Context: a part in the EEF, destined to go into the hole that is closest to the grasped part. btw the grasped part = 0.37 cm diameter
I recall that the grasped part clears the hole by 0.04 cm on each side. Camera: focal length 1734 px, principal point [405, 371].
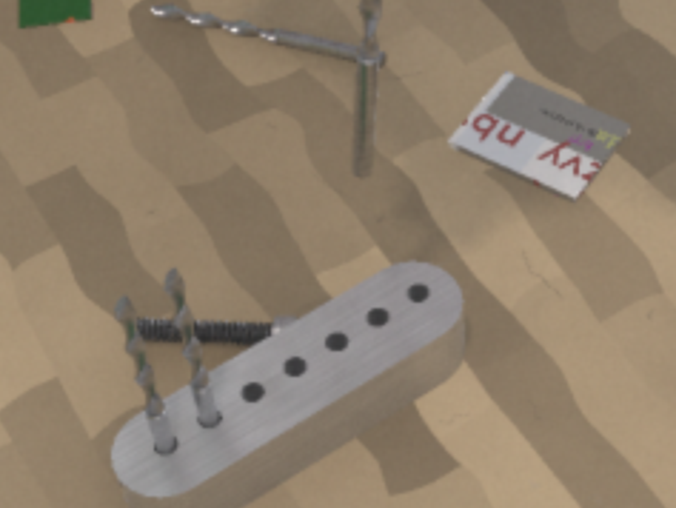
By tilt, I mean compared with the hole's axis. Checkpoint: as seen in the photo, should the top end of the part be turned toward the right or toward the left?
left
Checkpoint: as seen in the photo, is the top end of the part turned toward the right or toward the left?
right
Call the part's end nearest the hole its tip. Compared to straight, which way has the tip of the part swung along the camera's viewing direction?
Toward the camera
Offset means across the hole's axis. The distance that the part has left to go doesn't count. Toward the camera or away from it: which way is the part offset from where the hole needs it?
Toward
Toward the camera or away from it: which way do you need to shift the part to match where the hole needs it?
Away
